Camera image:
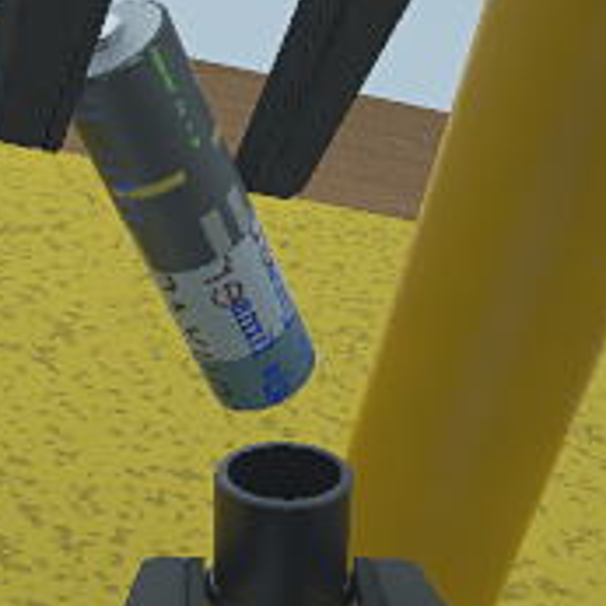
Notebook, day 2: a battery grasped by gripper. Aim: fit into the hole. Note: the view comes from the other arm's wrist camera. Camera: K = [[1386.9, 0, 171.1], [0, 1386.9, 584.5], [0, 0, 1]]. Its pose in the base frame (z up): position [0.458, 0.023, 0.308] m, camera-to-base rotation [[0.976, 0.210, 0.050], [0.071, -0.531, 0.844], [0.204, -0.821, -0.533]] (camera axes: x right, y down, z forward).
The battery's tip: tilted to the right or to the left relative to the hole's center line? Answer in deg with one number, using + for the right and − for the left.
20.6
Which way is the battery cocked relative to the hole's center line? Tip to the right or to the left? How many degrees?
20.6° right
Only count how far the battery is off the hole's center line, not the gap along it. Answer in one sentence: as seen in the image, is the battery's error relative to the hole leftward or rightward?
Its error is leftward.
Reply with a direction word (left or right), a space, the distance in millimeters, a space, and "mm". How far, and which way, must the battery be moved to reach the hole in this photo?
right 3.1 mm
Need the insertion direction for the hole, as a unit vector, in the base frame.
[0.21, 0.01, -0.98]
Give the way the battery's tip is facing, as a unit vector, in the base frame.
[0.53, 0.32, -0.78]
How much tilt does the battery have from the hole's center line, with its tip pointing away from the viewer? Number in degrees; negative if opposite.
19.5
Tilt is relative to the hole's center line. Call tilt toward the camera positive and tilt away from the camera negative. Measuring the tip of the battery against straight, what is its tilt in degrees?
-19.5°
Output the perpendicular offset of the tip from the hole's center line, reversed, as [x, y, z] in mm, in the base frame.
[3.0, -3.0, 0.6]
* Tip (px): (264, 373)
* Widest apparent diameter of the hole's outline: 116 px
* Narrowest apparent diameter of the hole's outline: 54 px
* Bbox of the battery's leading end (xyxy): [213, 333, 317, 414]
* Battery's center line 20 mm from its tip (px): (208, 256)
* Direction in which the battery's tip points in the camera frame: [0.38, 0.59, 0.72]
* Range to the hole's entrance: 18.5 cm
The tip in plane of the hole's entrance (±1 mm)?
No
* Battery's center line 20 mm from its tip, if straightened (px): (269, 221)
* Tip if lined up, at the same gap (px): (288, 383)
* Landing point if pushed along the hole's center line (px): (261, 460)
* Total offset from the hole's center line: 4.3 mm
